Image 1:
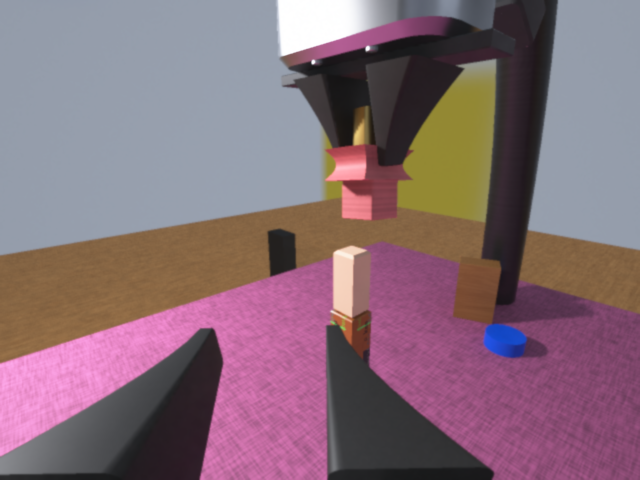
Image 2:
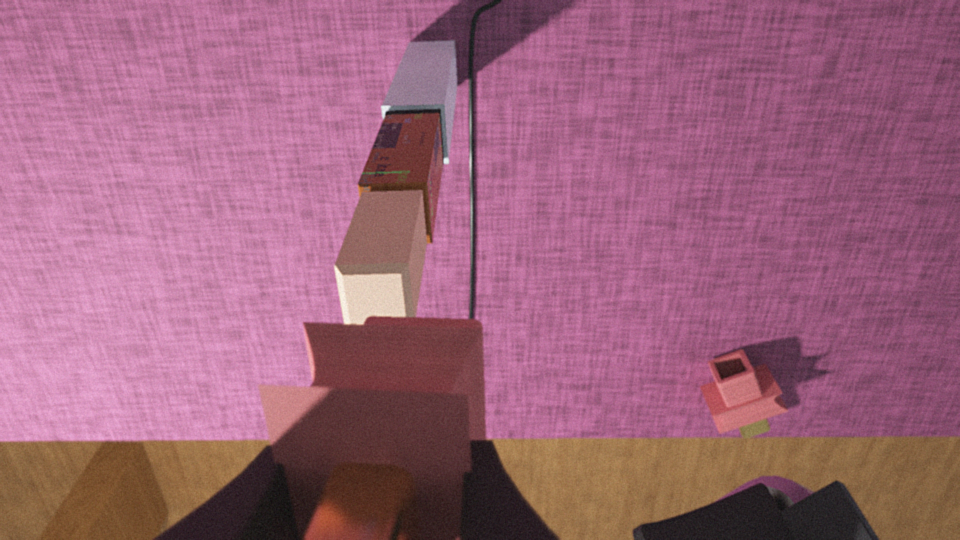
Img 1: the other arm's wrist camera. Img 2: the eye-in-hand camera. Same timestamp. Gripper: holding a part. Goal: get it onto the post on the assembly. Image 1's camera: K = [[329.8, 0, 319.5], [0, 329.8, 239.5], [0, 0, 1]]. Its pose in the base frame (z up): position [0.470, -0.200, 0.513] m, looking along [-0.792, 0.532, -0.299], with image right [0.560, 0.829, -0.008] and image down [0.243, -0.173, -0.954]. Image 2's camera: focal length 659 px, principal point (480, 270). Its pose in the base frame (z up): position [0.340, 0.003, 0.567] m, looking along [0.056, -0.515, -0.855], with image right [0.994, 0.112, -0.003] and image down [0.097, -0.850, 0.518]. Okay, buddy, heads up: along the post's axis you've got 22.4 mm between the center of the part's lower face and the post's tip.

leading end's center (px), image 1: (369, 217)
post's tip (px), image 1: (352, 250)
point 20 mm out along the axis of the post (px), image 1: (353, 217)
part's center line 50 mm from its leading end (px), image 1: (370, 123)
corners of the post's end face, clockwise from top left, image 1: (337, 250), (351, 245), (367, 250), (353, 255)
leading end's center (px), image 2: (426, 367)
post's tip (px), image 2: (374, 299)
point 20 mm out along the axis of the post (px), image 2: (360, 357)
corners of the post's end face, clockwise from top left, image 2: (341, 275), (400, 273), (406, 321), (350, 323)
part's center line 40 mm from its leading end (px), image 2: (369, 534)
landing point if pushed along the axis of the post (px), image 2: (434, 300)
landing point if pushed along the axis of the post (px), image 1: (368, 256)
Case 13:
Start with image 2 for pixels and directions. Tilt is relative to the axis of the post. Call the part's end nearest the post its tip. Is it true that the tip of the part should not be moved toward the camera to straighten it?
No
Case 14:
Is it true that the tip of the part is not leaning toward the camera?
Yes
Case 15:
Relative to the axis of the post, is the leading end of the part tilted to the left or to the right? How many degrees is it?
right, 8°
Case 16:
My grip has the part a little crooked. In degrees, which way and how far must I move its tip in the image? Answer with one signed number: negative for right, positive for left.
8°
